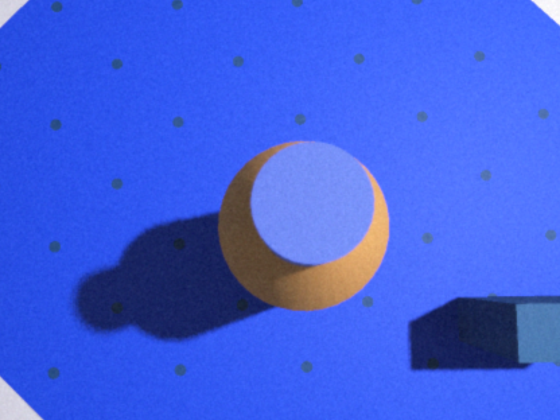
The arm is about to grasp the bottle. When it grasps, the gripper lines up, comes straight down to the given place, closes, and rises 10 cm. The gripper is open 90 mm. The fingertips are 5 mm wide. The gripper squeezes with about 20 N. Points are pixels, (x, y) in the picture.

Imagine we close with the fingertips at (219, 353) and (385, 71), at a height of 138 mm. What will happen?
It's held firmly, and lifts cleanly.
